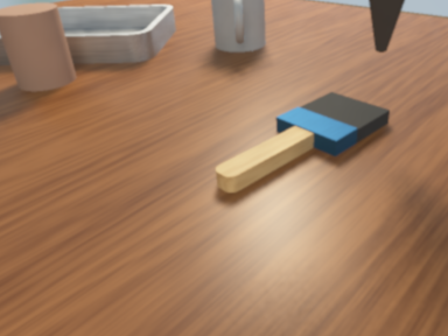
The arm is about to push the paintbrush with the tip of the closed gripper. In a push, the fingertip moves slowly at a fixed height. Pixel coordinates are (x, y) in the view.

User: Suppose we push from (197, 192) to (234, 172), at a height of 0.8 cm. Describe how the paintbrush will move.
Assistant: It slides along with almost no turn.
